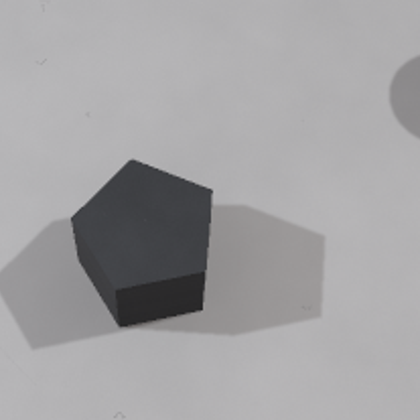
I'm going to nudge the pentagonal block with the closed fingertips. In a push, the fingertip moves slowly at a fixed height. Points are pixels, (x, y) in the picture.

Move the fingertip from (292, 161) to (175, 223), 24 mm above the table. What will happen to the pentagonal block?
It slides along with almost no turn.
